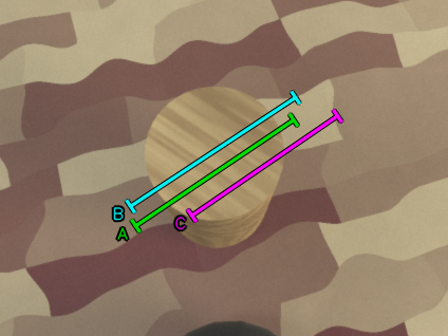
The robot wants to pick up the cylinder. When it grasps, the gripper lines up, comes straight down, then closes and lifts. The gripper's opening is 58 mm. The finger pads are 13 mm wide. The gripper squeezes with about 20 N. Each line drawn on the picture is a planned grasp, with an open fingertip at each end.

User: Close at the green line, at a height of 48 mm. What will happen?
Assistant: It's held firmly, and lifts cleanly.
